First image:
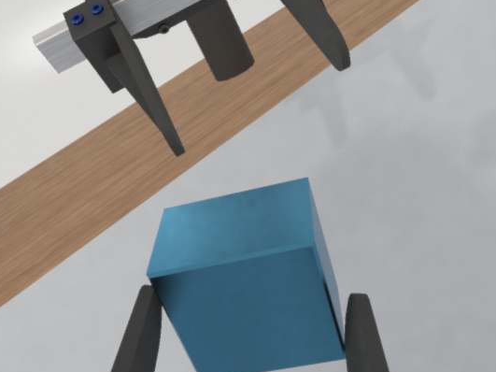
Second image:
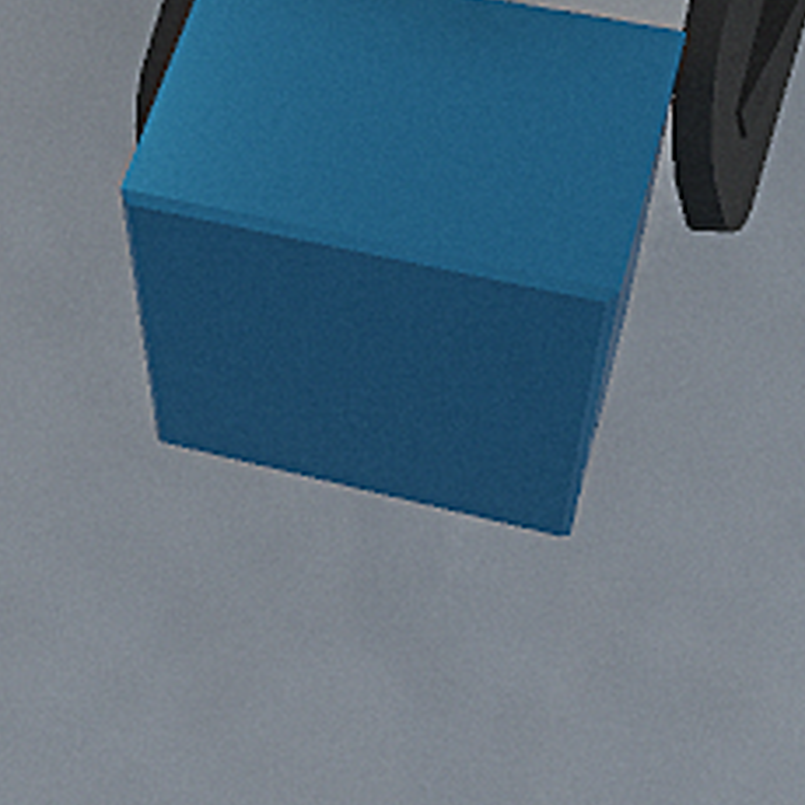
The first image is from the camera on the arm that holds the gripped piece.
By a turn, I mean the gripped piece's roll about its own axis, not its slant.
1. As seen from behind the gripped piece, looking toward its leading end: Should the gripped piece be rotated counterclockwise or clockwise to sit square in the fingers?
Clockwise

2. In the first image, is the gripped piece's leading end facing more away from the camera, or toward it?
Away

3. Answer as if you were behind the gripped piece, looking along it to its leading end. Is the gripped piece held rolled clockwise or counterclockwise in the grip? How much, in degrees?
Counterclockwise, 17°

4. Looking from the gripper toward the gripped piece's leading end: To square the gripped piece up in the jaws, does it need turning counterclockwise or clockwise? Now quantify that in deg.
Clockwise, 17°
